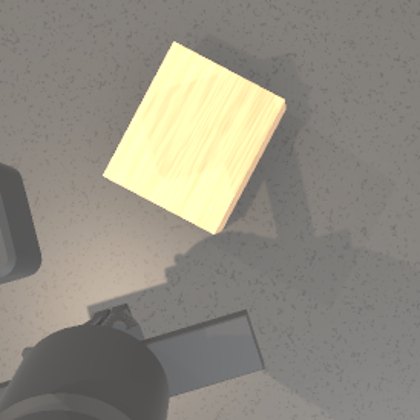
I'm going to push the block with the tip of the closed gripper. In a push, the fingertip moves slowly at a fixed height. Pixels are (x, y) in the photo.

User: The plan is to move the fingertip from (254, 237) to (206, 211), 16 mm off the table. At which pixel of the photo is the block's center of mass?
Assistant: (199, 140)

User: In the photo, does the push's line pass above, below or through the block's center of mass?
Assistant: Below it

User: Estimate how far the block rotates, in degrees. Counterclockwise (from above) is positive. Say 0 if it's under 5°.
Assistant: -20
